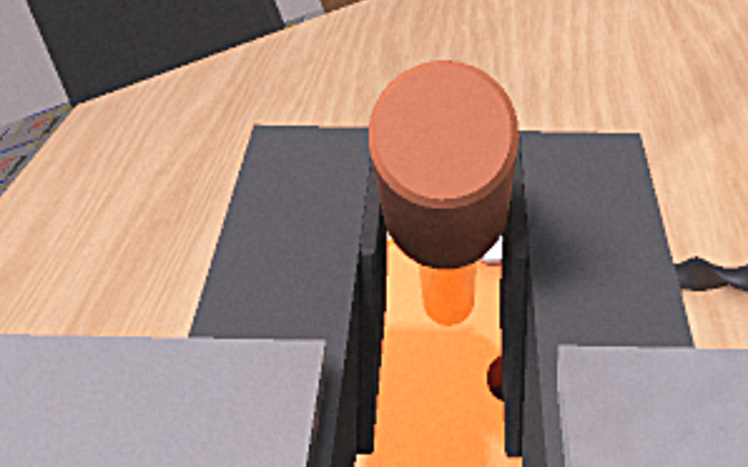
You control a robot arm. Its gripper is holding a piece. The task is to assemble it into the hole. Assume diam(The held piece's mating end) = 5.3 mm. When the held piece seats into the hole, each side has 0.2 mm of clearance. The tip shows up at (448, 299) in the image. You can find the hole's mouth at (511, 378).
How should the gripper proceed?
Swing the piece's tail end 4° up in the image, pivoting on its tip. Shift the piece 7.5 mm right and 3.0 mm down in the image. Then push it straight in.
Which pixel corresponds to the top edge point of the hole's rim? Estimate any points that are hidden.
(511, 352)
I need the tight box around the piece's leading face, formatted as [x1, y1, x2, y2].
[422, 273, 474, 325]
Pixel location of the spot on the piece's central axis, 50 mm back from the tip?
(445, 200)
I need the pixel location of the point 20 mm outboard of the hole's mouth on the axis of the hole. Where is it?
(518, 344)
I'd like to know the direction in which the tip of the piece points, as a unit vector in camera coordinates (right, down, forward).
[-0.01, 0.38, 0.93]
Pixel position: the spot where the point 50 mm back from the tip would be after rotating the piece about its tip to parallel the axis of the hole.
(454, 155)
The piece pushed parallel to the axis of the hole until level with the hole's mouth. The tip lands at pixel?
(446, 351)
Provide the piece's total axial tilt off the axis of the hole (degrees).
4°
